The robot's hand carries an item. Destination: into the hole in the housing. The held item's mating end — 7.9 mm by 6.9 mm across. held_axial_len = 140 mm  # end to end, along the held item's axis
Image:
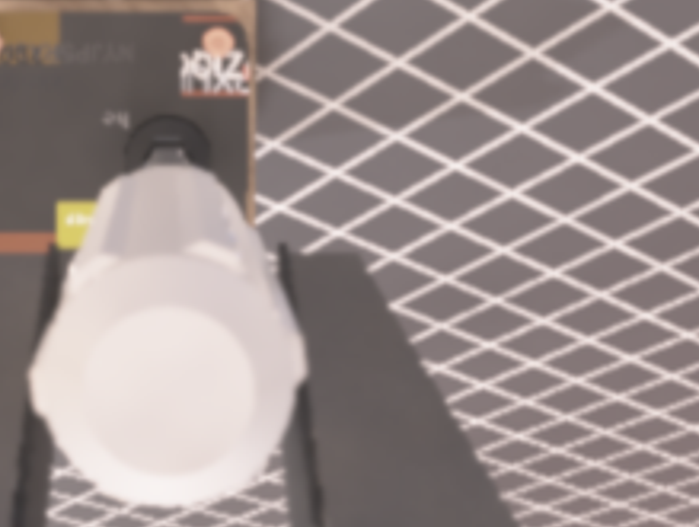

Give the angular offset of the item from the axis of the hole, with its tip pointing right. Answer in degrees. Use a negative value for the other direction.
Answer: 0
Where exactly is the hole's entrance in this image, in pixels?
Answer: (168, 160)
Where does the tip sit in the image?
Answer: (168, 168)
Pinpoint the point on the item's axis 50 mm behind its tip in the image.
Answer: (168, 209)
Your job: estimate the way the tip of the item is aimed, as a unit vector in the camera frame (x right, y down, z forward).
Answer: [0.00, -0.04, 1.00]
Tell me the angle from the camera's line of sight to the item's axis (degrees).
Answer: 6°
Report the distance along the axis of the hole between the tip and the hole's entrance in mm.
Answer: Unclear when looking along the axis: about 0 to 24 mm. A side view would settle it.
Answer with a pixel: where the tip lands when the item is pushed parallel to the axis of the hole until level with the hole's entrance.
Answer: (168, 160)
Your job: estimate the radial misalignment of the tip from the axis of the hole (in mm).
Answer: 0.1 mm
